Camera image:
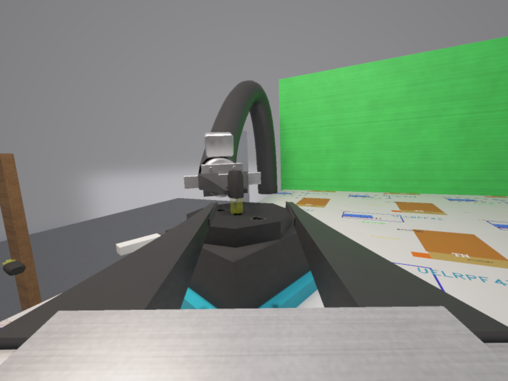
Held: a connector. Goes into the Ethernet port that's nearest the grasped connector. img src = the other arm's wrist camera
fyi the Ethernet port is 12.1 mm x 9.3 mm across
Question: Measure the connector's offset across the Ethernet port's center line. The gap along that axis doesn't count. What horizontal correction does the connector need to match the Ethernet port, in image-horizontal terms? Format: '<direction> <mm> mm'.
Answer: right 2 mm

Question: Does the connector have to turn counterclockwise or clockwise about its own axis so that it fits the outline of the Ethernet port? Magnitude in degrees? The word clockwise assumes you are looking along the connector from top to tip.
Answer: Can't tell exactly from this view: somewhere between 17° clockwise and 23° counterclockwise. A closer look or another angle would help.

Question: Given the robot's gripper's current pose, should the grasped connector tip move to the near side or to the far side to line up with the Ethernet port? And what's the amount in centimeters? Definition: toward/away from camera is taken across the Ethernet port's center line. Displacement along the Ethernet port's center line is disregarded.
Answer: Hard to tell from this view: somewhere between 0.3 cm to the near side and 1.4 cm to the far side. A closer look or another angle would help.
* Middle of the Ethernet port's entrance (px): (238, 214)
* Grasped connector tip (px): (236, 212)
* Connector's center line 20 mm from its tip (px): (235, 192)
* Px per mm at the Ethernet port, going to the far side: 0.2
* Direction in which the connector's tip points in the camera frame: [0.02, 0.99, 0.14]
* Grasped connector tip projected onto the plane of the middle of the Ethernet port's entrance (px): (236, 214)
